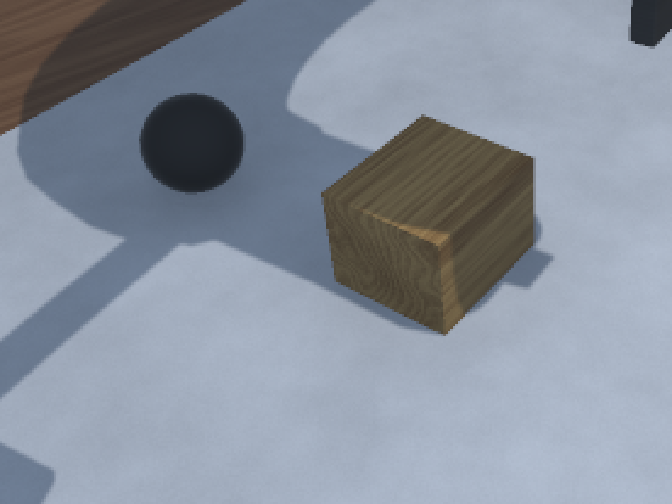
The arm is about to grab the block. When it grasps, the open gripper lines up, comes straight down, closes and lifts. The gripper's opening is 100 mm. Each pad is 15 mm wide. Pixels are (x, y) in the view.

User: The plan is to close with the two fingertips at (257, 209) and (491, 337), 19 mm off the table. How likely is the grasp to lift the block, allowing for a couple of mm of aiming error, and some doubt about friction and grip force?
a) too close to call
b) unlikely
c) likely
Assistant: a
